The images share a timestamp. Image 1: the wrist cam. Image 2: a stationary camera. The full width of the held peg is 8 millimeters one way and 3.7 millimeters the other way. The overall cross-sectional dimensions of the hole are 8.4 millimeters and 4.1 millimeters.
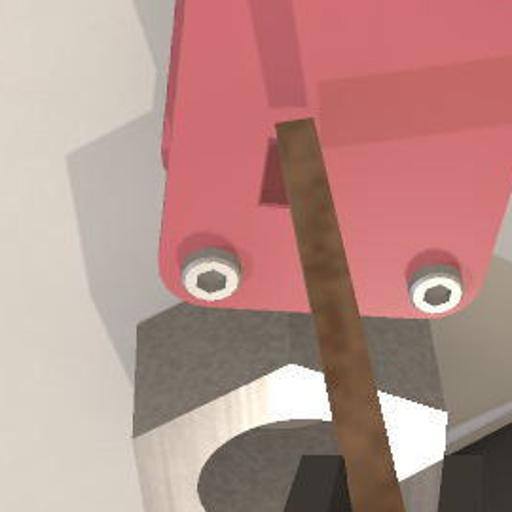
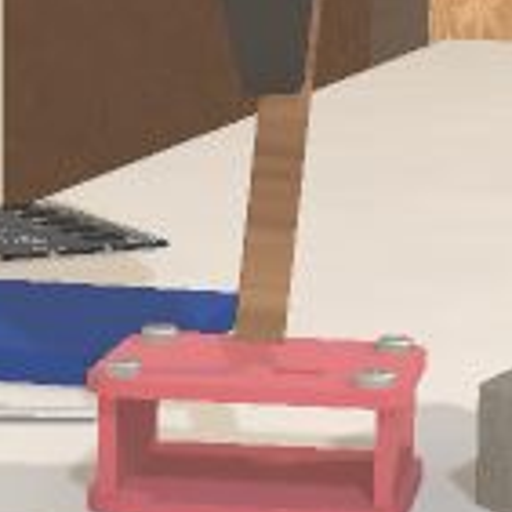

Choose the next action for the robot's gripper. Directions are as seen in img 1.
Tilt the held peg's rear end 4 degrees to the left and 5 degrees nearer to the camera, pivoting on its tip. Roll it 15 degrees clockwise, as seen from its rear end. Shift the held peg 1.5 mm to the left and 6.2 mm further from the camera. Then push it straight in.
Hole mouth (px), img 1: (285, 174)
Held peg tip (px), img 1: (298, 151)
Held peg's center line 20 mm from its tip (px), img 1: (331, 303)
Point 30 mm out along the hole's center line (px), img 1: (304, 387)
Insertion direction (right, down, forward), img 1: [-0.20, -0.66, 0.72]
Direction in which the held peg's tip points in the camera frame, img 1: [-0.27, -0.72, 0.64]
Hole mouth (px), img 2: (296, 371)
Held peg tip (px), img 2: (258, 341)
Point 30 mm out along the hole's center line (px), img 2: (300, 188)
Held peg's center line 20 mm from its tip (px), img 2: (271, 219)
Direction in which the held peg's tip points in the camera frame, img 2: [-0.11, 0.99, 0.04]
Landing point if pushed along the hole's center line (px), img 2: (258, 369)
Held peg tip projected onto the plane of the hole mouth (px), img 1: (296, 123)
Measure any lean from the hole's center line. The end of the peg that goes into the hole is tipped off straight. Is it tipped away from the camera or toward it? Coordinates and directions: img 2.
toward
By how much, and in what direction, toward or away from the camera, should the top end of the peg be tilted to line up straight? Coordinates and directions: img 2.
5° toward the camera
